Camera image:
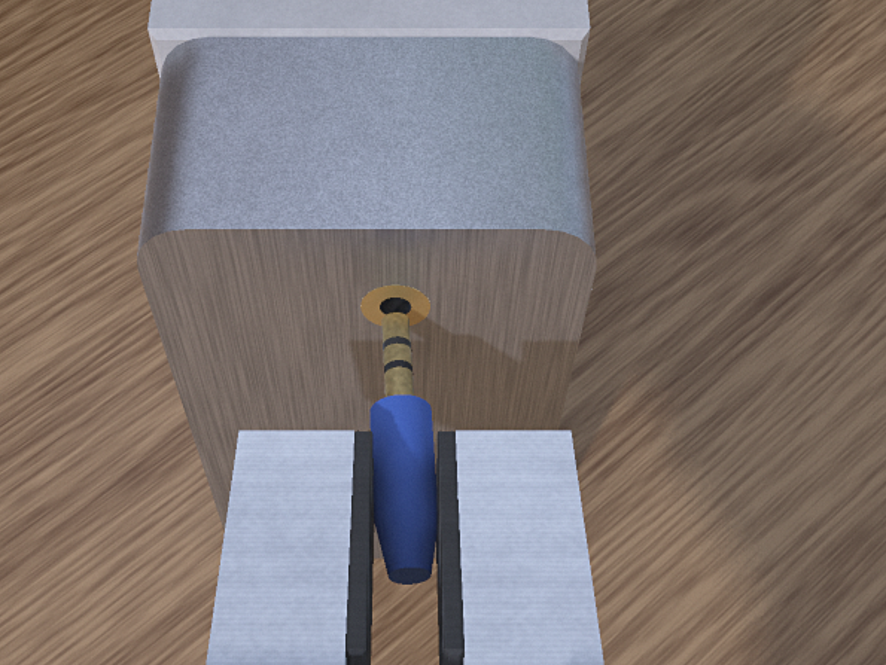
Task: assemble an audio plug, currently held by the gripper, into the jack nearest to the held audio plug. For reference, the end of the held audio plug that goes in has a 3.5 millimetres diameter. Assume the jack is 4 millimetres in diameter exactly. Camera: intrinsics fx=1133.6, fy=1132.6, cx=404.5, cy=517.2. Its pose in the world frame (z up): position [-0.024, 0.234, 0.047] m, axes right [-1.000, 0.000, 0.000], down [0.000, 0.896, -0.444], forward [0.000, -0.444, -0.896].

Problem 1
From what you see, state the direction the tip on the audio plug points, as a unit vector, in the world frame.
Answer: [0.05, -1.00, 0.00]

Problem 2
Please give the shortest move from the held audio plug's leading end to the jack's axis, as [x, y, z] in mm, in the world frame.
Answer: [0.0, 0.0, 0.6]

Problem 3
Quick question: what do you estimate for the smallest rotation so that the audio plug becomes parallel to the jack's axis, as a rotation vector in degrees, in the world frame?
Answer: [0, 0, -3]

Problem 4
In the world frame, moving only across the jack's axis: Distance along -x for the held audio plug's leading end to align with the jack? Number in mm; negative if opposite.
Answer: 0.0

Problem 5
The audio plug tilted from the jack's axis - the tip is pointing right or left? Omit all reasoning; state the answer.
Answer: left

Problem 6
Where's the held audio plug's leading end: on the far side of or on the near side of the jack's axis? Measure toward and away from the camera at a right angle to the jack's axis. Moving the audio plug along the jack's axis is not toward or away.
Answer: far side

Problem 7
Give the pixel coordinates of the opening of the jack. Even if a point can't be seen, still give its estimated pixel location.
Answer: (395, 306)

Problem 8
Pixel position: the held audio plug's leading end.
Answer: (395, 317)

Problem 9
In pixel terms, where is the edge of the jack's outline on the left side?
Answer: (379, 306)

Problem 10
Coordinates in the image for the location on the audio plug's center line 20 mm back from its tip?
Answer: (403, 454)

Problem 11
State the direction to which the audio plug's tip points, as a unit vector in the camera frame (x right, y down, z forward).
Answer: [-0.05, -0.89, 0.45]

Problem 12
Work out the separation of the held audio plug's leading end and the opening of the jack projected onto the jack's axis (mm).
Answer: 1.2

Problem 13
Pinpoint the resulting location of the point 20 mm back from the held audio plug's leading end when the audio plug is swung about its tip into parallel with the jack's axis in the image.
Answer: (394, 454)

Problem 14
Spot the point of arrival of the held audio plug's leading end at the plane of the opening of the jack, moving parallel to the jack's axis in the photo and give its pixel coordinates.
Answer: (395, 309)

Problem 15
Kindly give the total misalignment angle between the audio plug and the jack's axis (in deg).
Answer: 3
